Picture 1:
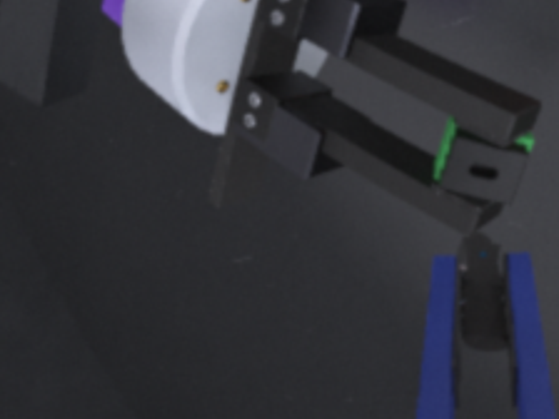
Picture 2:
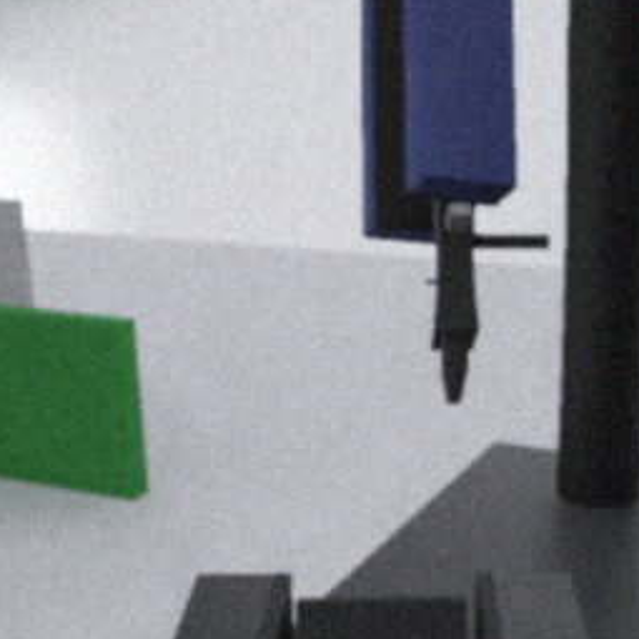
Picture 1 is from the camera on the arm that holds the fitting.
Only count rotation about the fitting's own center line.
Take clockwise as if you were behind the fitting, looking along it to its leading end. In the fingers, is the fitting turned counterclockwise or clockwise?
clockwise
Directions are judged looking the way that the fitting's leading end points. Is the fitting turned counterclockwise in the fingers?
no
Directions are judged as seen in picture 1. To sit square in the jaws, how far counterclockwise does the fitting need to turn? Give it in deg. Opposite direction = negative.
18
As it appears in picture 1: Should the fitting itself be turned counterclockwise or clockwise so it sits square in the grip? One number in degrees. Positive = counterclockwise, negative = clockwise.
18
